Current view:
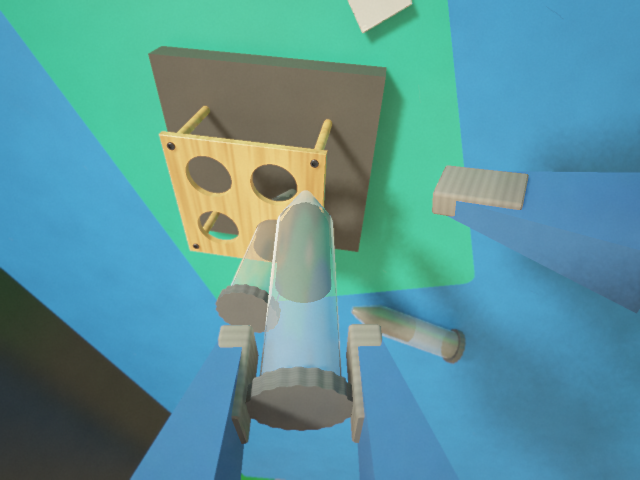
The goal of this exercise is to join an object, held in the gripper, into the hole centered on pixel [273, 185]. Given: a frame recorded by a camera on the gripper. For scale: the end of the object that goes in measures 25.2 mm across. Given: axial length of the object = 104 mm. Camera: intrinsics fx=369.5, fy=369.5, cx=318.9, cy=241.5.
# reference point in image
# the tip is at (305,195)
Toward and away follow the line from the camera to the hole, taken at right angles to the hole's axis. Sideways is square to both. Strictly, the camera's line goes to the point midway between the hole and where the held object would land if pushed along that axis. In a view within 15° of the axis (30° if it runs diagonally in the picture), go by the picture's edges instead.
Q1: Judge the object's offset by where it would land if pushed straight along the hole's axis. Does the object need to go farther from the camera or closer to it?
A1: Farther from the camera, by 11.3 mm.
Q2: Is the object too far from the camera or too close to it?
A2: Too close to the camera, by 11.3 mm.
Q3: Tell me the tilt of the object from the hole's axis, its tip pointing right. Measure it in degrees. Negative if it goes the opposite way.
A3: -10
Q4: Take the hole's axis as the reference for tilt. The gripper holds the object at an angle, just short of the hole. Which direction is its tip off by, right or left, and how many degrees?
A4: Left, 10 degrees
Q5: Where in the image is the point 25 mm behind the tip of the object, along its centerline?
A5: (304,229)
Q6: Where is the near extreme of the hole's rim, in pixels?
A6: (280,166)
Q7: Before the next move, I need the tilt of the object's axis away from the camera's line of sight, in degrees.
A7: 36
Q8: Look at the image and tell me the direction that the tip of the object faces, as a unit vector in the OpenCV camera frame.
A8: [-0.01, -0.69, 0.73]
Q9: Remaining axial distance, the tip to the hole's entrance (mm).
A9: 12.7 mm
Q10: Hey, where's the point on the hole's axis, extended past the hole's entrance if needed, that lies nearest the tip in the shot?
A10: (267,199)
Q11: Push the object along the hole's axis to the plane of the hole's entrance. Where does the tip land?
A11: (310,181)
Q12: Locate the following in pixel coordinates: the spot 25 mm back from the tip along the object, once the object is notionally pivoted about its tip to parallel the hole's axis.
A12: (295,227)
